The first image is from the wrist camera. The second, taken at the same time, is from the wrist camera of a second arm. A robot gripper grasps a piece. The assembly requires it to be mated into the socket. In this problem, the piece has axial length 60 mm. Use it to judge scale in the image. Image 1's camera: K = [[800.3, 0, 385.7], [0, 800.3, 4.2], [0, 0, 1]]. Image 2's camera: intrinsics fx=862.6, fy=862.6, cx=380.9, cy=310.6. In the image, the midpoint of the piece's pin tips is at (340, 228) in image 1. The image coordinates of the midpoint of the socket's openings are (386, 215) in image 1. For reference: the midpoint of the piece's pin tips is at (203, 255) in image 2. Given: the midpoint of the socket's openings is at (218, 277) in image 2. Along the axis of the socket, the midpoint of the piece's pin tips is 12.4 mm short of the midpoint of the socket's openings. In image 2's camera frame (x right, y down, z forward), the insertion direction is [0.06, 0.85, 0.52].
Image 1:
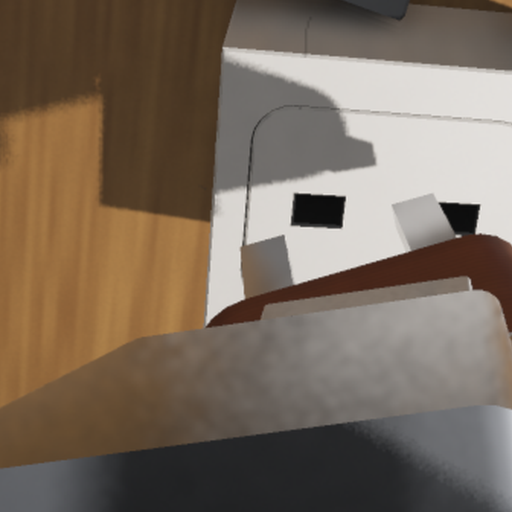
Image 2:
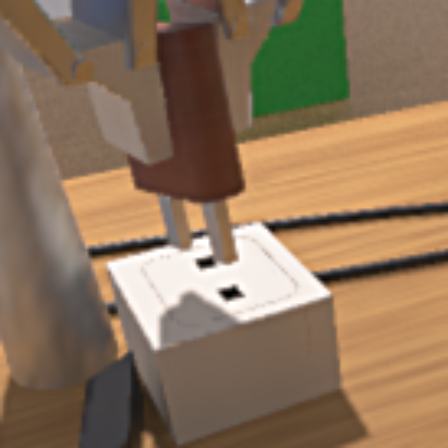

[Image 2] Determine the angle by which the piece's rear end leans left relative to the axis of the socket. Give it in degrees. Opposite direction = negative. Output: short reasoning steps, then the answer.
Tip at (203, 255)
50 mm back along its center line: (161, 69)
If it were straight, that would be at (170, 73)
The difference has a component of 8.0 px left
At about 4.13 px/mm, that's 8.0 / 4.13 = 1.9 mm
Its rear end leans asin(1.9 / 50) = 2° that way, so its tip points right
=> 2
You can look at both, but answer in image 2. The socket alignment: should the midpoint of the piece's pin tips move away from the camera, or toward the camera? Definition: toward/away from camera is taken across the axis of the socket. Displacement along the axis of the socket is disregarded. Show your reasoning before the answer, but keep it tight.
Image 2: tip at (203, 255), socket at (218, 277)
Image 1: tip at (340, 228), socket at (386, 215)
Let g be the gap along the axis, d the offset away from image 2's camera, and s the offset to the right in image 2
s ≈ -2.8 mm
In image 2 it looks 6.7 mm out along the axis: 0.89 g + 0.46 d = 6.7
In image 1 it looks -6.8 mm across the axis (right is positive): 0.88 d - 0.48 s = -6.8
Solving: g = 12.3 mm, d = -9.3 mm
=> away
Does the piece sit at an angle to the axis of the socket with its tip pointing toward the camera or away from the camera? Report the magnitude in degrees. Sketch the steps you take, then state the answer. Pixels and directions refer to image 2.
If it were straight, the piece would be seen about 64° from end-on
It's seen about 71° from end-on
Its rear end leans 71 - 64 = 7° away from the camera, so its tip points toward the camera
=> 7° toward
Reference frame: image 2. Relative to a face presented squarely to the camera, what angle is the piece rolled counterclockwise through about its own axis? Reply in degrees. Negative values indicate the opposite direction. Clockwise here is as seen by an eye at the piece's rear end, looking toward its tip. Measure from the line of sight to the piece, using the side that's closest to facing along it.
29
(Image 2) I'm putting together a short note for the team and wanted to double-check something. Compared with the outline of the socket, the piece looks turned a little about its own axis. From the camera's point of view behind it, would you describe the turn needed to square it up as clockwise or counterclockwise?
Clockwise
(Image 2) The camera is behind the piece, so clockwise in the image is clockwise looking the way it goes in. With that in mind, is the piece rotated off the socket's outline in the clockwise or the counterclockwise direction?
It's rotated off in the counterclockwise direction.
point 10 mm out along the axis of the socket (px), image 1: (392, 251)
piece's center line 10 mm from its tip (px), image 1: (353, 271)
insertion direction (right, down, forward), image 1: [-0.09, -0.30, 0.95]
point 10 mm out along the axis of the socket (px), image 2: (212, 246)
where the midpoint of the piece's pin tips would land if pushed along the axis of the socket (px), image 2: (210, 294)
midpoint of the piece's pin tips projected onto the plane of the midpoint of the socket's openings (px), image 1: (337, 184)
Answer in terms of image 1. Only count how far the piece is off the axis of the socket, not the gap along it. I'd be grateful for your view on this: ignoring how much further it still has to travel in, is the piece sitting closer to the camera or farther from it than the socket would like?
closer
